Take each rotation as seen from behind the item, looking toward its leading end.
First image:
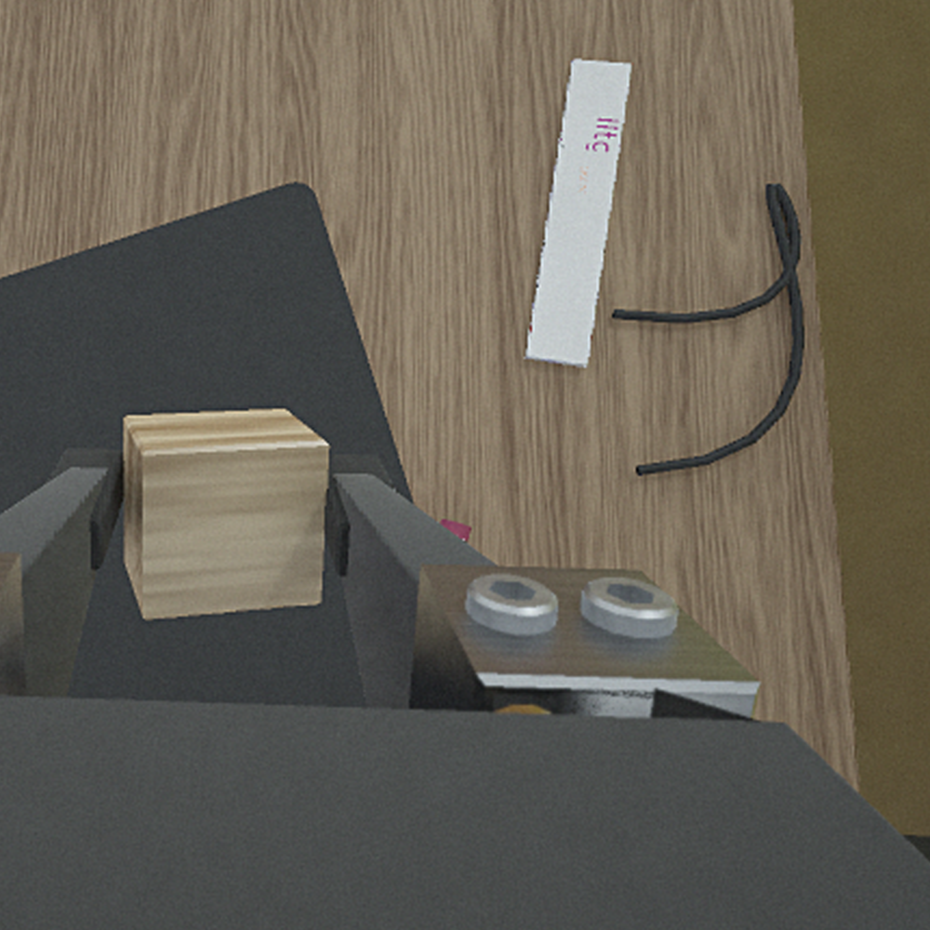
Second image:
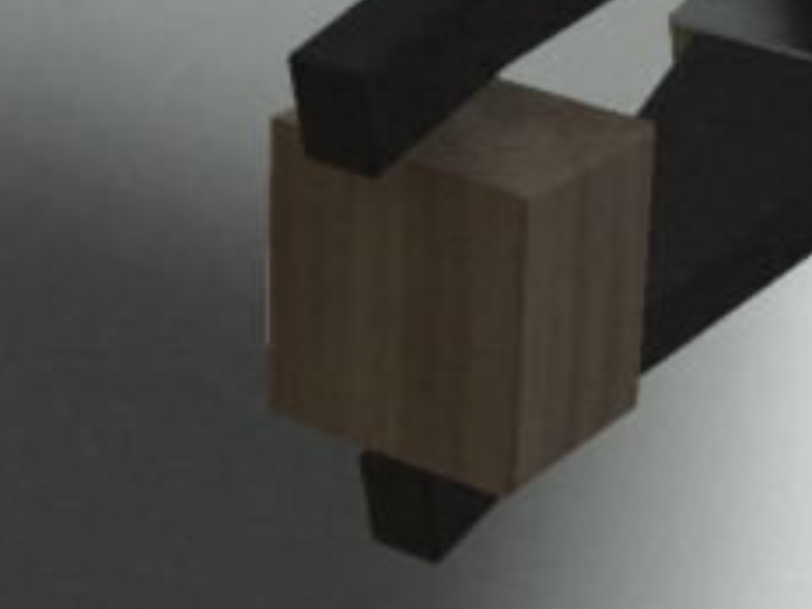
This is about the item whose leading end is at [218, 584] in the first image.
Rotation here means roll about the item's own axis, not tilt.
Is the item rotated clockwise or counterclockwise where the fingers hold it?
Counterclockwise
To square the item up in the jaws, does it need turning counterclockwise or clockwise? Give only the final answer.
Clockwise
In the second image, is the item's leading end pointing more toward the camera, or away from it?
Toward
